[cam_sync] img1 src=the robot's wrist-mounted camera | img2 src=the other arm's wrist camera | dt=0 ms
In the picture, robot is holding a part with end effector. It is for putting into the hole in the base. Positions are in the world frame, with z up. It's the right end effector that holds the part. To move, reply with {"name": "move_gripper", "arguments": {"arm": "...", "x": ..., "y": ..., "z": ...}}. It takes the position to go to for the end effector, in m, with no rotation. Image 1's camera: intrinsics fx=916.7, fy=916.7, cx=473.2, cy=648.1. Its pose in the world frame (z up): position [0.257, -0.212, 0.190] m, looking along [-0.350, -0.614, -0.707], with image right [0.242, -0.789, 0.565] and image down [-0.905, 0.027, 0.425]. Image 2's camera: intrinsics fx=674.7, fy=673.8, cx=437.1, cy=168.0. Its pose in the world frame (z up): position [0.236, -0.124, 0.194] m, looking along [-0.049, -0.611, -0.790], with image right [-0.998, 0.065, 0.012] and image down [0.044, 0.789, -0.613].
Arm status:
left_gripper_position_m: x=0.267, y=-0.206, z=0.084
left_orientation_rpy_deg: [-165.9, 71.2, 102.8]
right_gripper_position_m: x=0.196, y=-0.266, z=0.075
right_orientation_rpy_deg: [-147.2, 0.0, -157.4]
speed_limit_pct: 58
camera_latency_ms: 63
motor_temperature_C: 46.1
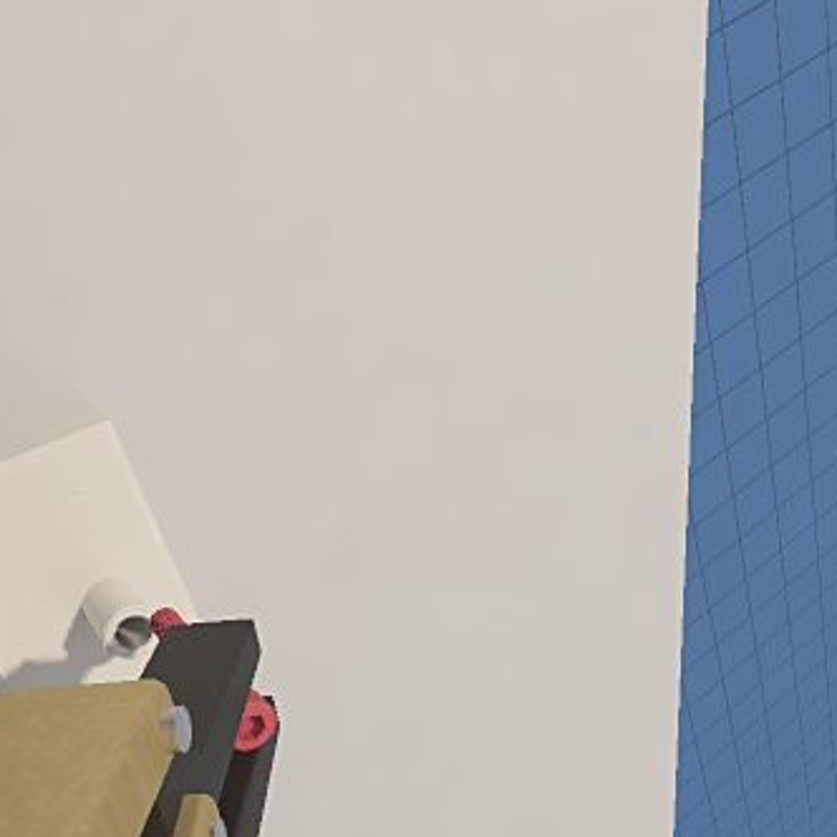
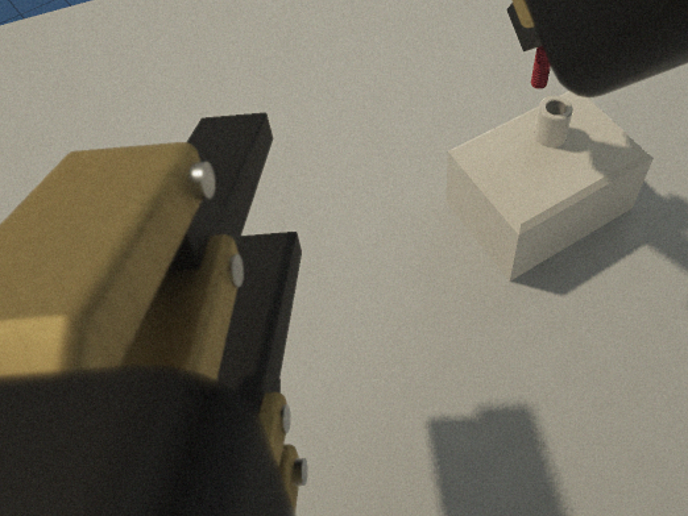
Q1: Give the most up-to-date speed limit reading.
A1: 58%
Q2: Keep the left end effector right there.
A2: {"name": "move_gripper", "arguments": {"arm": "left", "x": 0.267, "y": -0.206, "z": 0.084}}
